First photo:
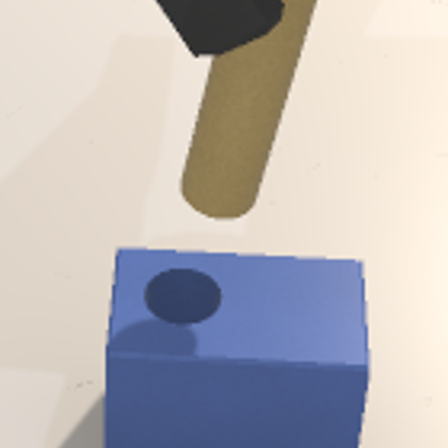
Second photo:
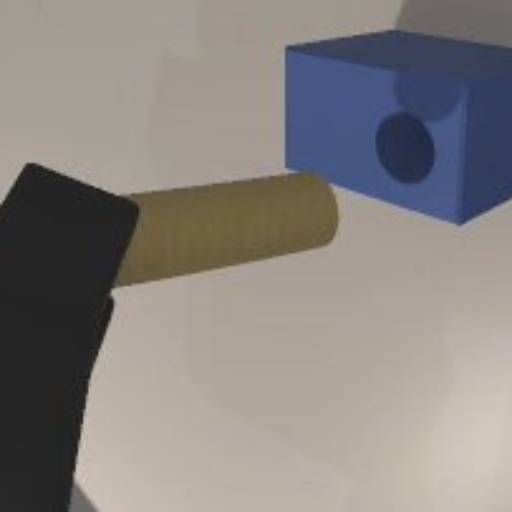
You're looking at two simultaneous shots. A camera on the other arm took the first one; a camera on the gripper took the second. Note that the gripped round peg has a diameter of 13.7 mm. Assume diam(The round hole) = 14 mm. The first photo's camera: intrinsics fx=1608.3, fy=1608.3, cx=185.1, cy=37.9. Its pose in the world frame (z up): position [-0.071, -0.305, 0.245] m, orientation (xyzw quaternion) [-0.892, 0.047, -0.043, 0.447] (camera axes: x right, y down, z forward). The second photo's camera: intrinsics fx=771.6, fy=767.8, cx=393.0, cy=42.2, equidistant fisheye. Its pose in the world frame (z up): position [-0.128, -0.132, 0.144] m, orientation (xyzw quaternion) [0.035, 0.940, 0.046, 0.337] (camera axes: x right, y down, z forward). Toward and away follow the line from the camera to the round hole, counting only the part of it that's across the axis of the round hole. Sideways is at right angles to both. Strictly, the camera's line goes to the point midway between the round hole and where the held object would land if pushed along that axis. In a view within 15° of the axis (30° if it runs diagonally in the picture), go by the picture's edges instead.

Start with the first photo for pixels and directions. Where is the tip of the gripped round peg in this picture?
[218, 190]

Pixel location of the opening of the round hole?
[182, 295]

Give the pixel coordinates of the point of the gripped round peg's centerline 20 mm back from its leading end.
[241, 110]

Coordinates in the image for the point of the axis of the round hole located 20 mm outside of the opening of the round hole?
[186, 213]

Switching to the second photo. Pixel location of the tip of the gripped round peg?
[314, 209]

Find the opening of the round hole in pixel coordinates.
[404, 148]

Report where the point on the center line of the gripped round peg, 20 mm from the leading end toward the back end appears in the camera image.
[214, 226]

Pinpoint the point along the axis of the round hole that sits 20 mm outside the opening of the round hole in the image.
[329, 173]

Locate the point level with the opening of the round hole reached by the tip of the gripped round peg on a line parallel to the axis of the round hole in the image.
[381, 184]

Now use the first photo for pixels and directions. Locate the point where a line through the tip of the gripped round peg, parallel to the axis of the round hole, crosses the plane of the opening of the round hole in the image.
[213, 264]

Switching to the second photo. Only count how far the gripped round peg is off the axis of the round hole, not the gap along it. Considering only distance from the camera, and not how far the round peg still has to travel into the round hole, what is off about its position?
It is too far from the camera

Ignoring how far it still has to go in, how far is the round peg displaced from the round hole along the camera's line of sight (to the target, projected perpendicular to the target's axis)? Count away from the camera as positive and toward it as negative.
+8.7 mm

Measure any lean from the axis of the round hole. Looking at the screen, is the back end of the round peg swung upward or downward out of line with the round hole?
upward

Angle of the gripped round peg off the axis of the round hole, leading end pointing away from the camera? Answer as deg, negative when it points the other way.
-5

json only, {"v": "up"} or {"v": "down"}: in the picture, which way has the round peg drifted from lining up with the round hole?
{"v": "down"}

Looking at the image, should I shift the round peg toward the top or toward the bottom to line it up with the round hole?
Shift it toward the top of the image.
